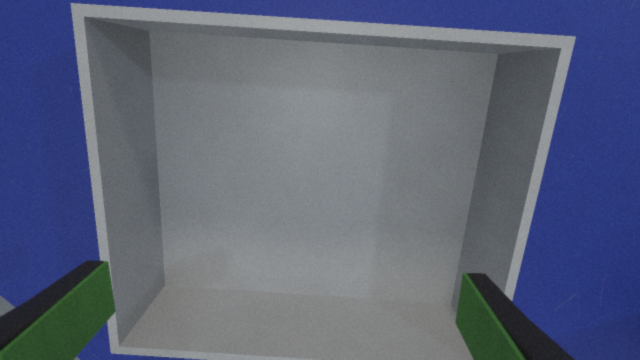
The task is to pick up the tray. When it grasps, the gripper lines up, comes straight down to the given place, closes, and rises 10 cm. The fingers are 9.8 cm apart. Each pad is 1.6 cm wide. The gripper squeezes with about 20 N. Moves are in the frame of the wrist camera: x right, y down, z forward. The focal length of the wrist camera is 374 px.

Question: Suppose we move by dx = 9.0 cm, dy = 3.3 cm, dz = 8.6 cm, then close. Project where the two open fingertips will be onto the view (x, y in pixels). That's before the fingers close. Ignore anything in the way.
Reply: (380, 303) and (572, 310)

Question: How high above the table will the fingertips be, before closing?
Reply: 2.2 cm

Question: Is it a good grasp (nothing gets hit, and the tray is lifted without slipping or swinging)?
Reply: Yes.

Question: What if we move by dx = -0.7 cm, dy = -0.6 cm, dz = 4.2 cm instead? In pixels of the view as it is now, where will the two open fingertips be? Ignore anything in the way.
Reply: (154, 240) and (401, 248)
